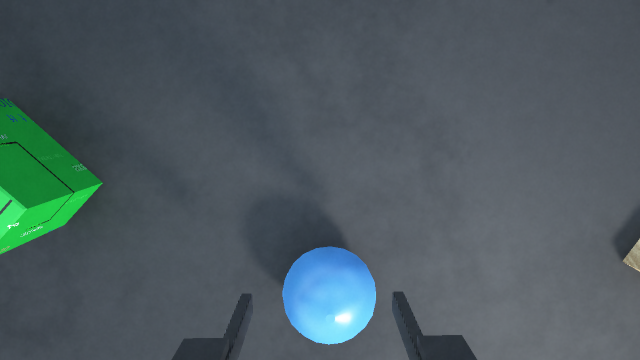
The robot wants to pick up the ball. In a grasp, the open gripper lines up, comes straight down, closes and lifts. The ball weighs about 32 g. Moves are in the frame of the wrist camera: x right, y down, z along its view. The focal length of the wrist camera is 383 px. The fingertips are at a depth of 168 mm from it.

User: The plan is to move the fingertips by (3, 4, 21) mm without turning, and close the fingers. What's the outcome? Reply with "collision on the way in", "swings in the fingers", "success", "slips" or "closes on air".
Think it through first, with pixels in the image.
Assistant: Open fingertips: (265, 296) and (389, 294)
Their height above the table: 27 mm
Way in: clear.
The fingers overlap it by 19 mm from their tips.
Width at the pads: 45 mm
Once gripped, the pads press on it about 10° from head-on.
Weight: about 32 g
Center of mass: (329, 293), 1 mm horizontally from the middle of where it's gripped
The pads can hold that.
Answer: success

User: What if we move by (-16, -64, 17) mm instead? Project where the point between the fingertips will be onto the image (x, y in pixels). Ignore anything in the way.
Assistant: (288, 158)

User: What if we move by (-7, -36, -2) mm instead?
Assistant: (307, 221)

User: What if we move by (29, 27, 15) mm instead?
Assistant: (383, 347)

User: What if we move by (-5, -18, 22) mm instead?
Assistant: (311, 252)

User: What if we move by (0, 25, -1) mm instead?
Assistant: (322, 358)

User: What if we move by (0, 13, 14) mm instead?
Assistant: (322, 319)

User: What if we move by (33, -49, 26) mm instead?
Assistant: (387, 189)
